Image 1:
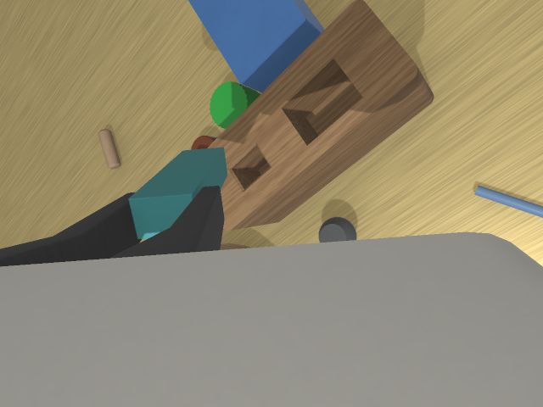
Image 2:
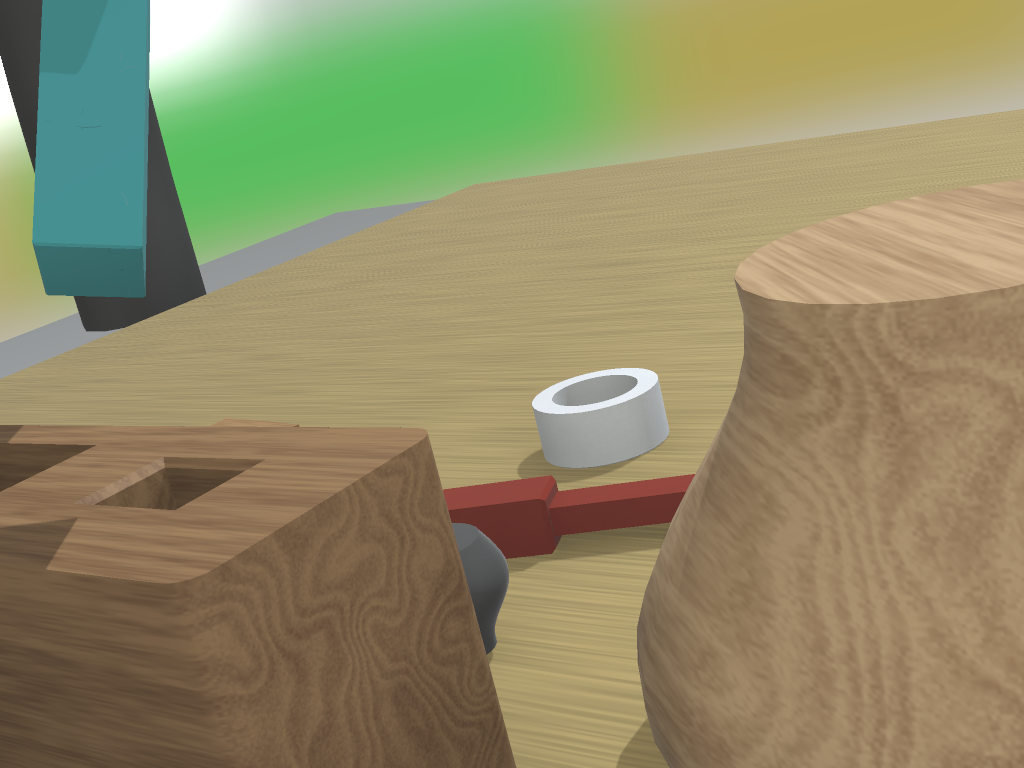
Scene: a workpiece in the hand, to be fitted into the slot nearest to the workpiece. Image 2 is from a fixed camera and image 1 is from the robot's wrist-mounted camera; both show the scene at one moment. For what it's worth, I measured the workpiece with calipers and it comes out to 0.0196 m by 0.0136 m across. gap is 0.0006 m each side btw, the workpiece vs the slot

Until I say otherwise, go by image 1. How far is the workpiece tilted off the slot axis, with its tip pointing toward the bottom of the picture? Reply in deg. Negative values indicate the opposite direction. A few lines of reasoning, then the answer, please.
Tip at [205, 162]
50 mm back along its center line: [180, 195]
If it were straight, that would be at [117, 155]
The difference has a component of 34.6 px toward the bottom of the picture
At about 2.76 px/mm, that's 34.6 / 2.76 = 12.5 mm
Its back end leans asin(12.5 / 50) = 14° that way, so its tip points toward the top of the picture
So: -14
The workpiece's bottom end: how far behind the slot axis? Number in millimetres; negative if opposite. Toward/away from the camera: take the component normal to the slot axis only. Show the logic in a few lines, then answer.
Image 1: tip at [205, 162], slot at [249, 167]
Image 2: tip at [92, 273], slot at [168, 481]
Let g be the gap along the axis, d the offset away from image 1's camera, and s the offset downward in image 1
s ≈ -0.7 mm
In image 1 it looks 20.9 mm out along the axis: 0.54 g + 0.84 d = 20.9
In image 2 it looks 30.1 mm out along the axis: 0.96 g - 0.27 d - 0.03 s = 30.1
Solving: g = 32.5 mm, d = 4.0 mm
So: 4.0
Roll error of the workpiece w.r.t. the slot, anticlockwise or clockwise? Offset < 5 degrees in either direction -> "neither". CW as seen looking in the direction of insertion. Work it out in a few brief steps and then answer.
Across its tip, its midline runs from [185, 164] to [225, 160]
Matched to the slot, that would run from [191, 175] to [220, 149]
So it's rolled about 36° clockwise
So: clockwise
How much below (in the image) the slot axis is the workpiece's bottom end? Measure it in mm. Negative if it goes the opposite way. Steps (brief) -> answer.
Tip at [205, 162], slot at [249, 167]
Gap along the axis ≈ 32.3 mm
Pushed straight in, it lands at [243, 165]
Its miss has a component of 1.2 px toward the top of the picture
Scale that way ≈ 1.82 px/mm
Offset = 1.2 / 1.82 = 0.7 mm
So: -0.7
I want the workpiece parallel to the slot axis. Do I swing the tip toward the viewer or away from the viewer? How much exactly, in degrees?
30 degrees toward
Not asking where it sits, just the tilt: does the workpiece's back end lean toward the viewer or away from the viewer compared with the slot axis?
toward
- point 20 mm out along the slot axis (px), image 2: [126, 351]
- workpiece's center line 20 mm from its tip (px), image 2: [96, 138]
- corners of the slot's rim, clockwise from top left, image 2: [85, 500], [162, 460], [253, 463], [176, 505]
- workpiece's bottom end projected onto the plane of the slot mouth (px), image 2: [163, 491]
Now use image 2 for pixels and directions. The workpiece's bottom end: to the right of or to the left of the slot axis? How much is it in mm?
1.1 mm left
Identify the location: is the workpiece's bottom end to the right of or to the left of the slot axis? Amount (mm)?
1.1 mm left
